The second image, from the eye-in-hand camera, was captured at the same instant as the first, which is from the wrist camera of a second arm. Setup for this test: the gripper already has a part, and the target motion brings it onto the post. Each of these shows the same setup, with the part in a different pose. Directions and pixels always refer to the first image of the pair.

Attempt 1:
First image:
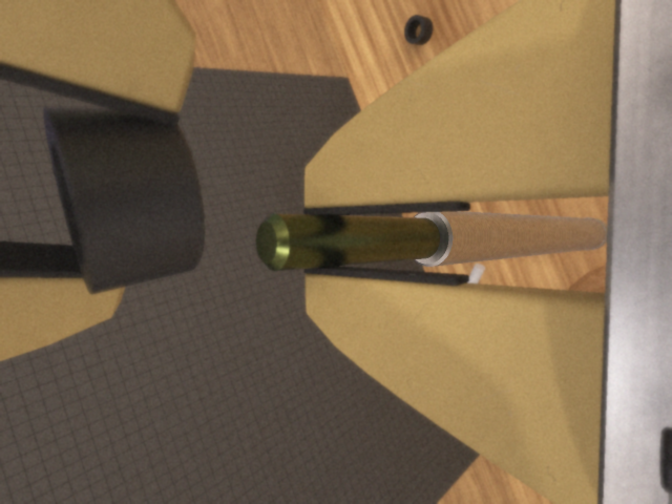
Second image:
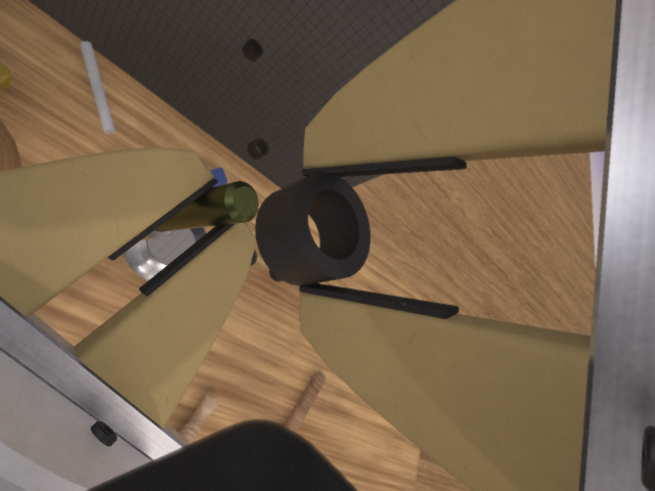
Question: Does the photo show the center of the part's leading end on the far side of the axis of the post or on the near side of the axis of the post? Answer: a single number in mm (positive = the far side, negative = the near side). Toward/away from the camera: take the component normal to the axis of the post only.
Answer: -5.3
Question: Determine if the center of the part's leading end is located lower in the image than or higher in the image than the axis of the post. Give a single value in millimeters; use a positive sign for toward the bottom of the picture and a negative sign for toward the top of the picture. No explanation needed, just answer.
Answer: -6.3
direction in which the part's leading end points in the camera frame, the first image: [0.78, -0.21, 0.59]

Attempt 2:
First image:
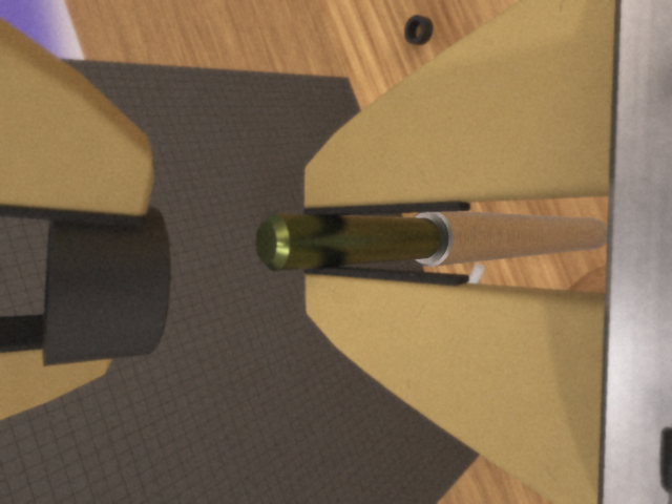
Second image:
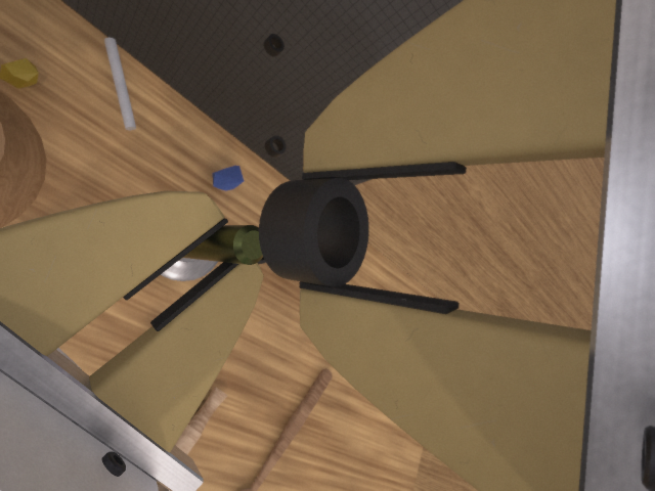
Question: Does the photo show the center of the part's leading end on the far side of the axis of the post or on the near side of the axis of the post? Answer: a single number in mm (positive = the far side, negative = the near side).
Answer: 0.2
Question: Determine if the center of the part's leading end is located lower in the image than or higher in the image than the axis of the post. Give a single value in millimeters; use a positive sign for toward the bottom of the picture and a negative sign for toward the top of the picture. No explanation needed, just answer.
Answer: 4.2
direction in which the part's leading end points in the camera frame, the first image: [0.79, 0.04, 0.62]

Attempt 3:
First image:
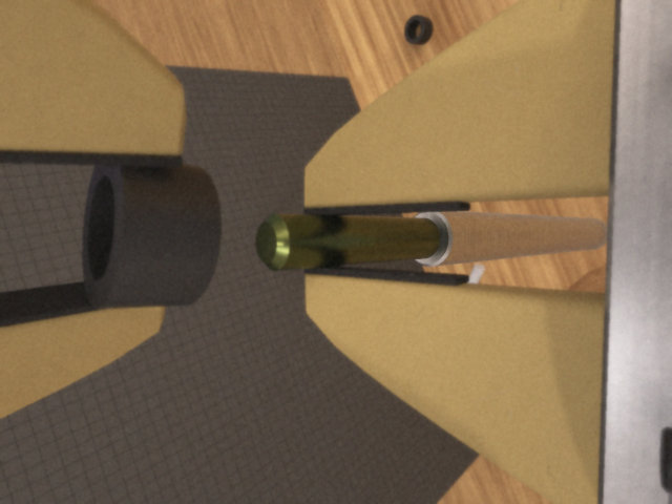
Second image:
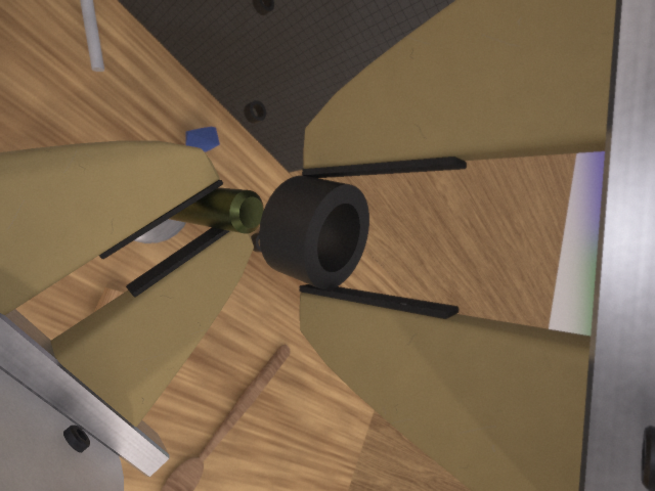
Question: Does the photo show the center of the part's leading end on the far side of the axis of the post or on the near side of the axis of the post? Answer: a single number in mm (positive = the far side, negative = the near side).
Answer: -0.4
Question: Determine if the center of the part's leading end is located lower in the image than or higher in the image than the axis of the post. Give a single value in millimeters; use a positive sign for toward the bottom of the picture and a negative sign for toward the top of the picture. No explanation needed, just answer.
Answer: -1.2
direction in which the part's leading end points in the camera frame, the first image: [0.72, 0.06, 0.69]
